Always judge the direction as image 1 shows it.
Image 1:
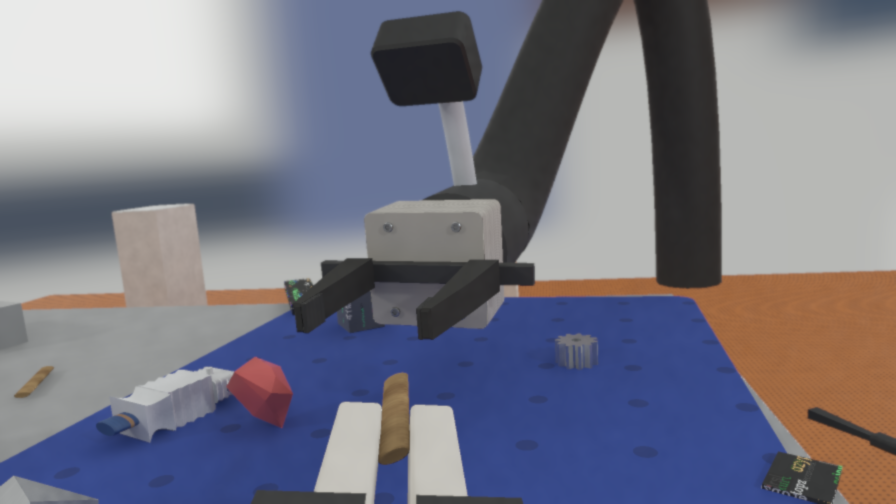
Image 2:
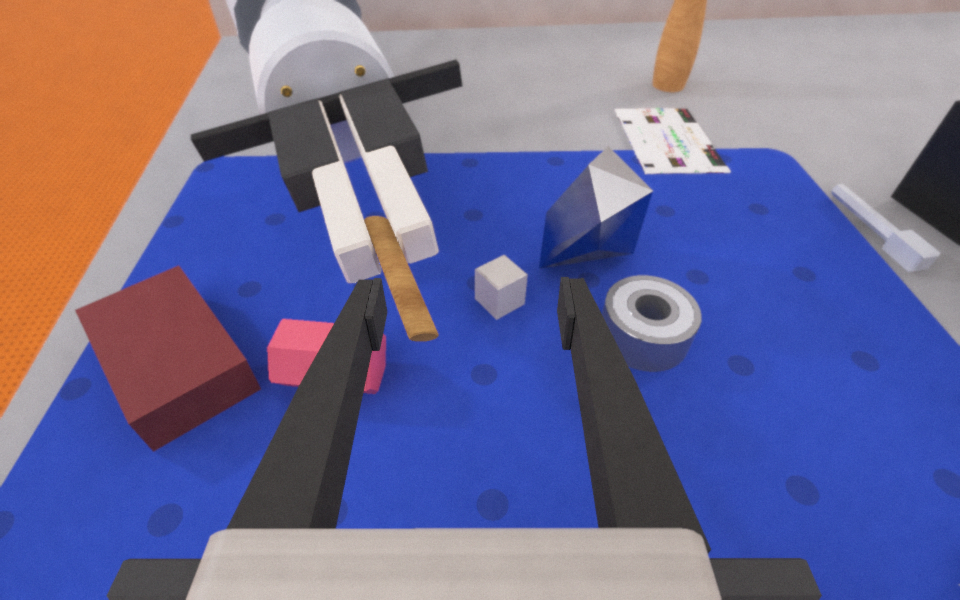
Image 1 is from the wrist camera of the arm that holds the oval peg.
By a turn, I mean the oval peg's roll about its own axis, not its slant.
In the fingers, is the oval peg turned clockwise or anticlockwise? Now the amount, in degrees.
27° anticlockwise
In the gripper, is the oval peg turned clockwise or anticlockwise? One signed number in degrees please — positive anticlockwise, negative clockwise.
27
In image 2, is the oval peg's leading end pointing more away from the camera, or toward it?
toward
